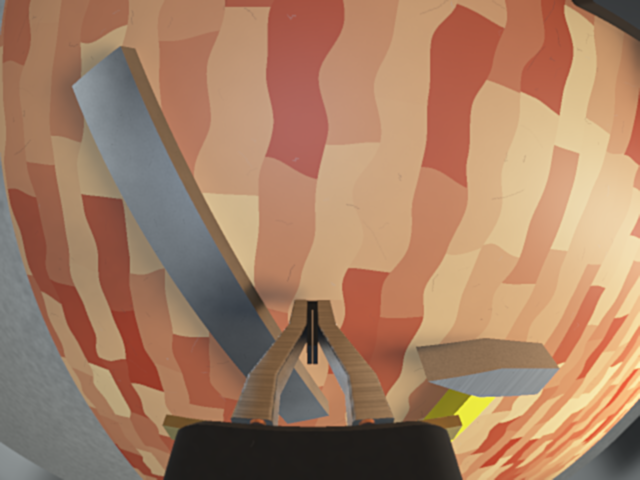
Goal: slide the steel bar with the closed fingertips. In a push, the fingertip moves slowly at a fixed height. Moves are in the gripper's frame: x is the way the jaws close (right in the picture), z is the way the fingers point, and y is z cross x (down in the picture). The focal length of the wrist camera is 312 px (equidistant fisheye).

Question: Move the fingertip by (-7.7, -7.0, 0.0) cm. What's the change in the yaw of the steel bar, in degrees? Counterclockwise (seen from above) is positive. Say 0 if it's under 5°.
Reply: 10
